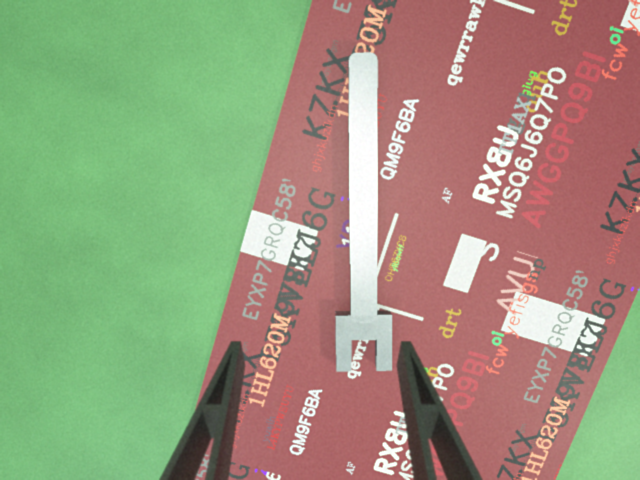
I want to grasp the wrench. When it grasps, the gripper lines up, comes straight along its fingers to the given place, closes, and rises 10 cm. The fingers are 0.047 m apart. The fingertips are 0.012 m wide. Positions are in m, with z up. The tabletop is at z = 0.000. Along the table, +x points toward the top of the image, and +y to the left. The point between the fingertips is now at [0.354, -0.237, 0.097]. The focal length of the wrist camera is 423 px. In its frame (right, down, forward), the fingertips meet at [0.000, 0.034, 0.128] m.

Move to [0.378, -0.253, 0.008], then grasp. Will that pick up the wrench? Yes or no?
Yes
